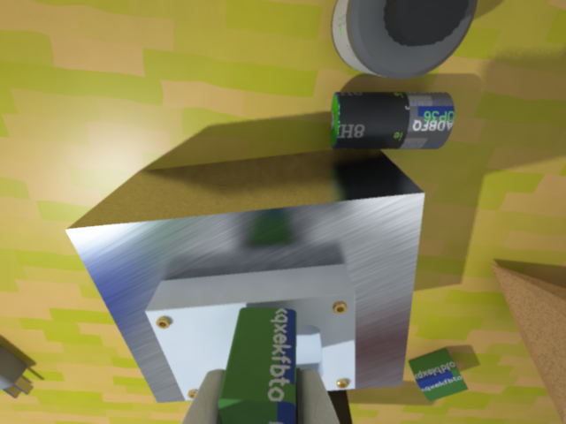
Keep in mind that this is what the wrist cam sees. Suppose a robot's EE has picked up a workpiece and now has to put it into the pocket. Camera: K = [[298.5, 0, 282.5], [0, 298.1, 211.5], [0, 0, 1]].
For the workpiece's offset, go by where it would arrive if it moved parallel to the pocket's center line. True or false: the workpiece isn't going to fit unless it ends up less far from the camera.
False
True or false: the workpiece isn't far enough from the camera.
True
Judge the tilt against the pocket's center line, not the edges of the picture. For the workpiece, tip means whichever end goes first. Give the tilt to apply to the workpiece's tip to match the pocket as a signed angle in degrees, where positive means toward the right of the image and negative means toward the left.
-3°
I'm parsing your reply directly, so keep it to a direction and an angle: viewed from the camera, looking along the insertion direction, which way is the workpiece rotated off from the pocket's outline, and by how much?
clockwise 7°
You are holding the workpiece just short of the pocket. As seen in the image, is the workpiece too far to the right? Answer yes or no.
No
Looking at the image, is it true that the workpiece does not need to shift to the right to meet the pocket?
No
